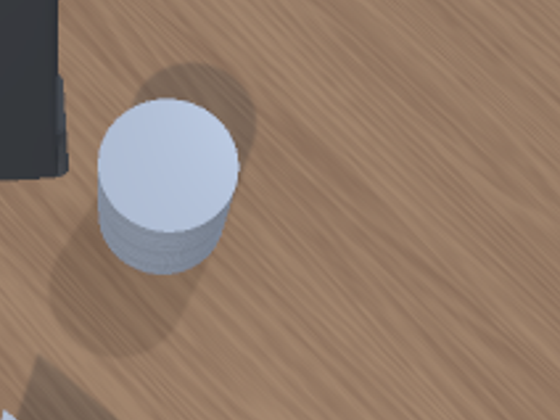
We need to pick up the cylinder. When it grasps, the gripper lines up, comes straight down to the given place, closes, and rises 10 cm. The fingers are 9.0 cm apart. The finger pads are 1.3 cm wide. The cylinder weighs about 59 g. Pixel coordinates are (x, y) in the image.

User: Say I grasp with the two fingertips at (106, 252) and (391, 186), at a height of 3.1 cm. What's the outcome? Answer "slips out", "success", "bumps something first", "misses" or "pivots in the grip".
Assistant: slips out
